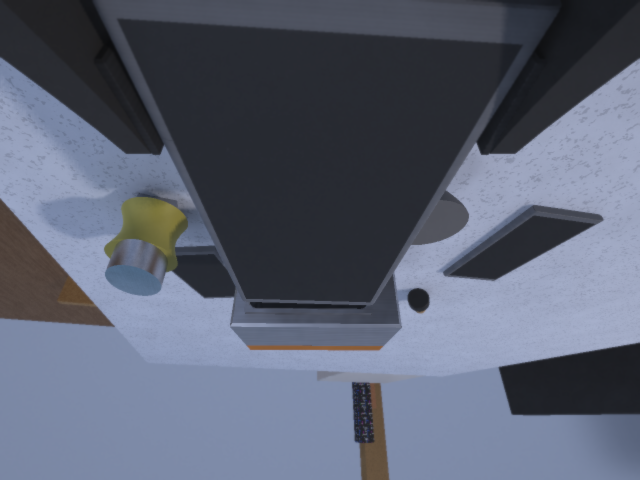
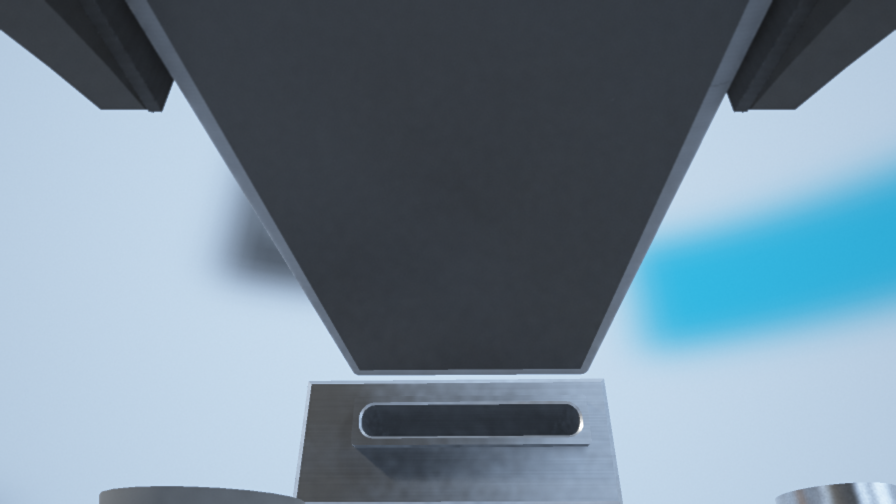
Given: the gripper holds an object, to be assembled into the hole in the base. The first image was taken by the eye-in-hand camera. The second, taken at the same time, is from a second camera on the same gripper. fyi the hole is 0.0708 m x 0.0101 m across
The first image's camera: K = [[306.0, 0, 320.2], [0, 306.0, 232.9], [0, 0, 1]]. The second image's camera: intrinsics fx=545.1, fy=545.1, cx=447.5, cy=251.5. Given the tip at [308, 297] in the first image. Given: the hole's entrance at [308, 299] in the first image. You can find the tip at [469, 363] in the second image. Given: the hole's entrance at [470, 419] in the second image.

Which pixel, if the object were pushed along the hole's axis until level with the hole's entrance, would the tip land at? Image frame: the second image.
[468, 393]

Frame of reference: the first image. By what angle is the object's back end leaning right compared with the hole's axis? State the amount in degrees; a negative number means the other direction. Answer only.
2

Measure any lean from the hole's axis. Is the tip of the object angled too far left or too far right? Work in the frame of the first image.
Too far left

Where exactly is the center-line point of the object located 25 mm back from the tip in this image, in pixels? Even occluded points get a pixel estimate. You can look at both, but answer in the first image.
[309, 277]

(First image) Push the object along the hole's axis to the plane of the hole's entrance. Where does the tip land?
[309, 313]

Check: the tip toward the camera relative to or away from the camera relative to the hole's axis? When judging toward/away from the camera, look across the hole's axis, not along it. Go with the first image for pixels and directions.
Toward

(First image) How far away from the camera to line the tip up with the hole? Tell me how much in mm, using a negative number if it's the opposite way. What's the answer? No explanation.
8

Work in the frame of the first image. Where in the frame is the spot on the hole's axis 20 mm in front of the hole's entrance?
[308, 287]

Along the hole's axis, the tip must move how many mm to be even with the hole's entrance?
29 mm

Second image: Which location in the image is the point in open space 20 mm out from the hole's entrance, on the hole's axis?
[470, 401]

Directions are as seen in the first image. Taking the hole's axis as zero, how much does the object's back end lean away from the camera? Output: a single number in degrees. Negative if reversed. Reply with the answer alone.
0

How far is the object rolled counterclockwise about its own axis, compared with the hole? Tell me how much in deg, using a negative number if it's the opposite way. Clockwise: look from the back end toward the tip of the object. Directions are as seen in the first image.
-1

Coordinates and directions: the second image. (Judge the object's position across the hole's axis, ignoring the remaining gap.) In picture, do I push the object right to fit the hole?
Yes

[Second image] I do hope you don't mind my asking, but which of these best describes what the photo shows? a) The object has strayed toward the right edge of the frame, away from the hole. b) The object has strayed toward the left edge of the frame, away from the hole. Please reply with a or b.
b

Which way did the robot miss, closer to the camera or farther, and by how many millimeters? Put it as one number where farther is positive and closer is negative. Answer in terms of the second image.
+8 mm
